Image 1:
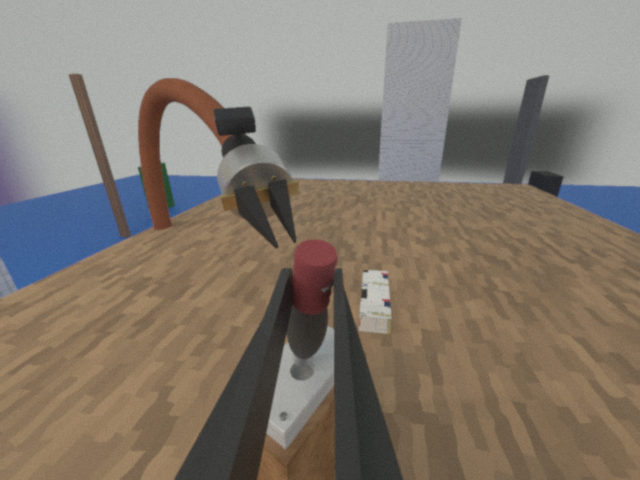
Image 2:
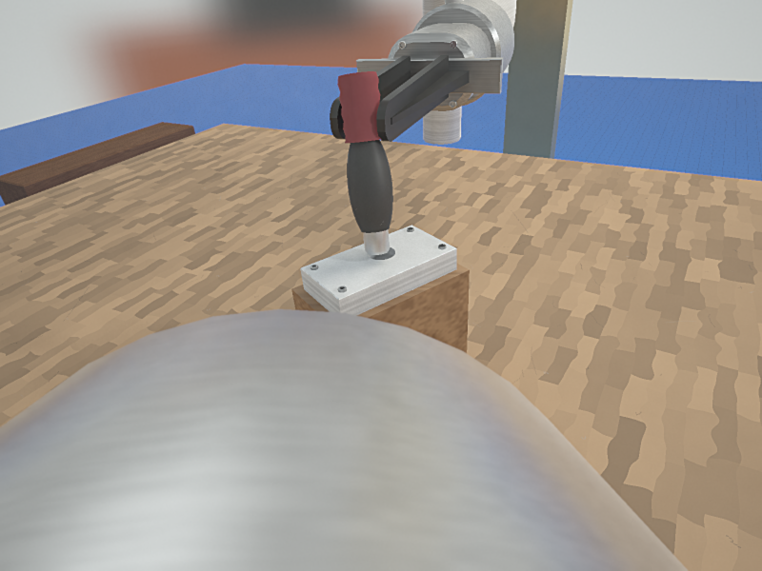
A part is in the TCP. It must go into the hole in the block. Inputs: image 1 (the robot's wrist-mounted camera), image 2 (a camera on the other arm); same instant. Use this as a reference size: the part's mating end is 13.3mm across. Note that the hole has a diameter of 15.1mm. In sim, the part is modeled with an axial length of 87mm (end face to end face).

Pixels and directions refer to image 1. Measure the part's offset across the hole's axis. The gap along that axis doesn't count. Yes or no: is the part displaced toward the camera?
No
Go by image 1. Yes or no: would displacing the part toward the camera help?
Yes
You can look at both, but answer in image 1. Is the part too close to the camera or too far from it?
Too far
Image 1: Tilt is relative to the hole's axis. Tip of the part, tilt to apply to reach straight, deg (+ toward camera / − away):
14°
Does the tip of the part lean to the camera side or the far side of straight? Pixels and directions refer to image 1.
It leans to the far side, by 14°.
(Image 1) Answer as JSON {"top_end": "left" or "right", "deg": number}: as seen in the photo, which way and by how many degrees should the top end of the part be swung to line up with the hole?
{"top_end": "left", "deg": 6}
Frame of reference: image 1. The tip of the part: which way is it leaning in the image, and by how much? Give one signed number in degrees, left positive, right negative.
6°
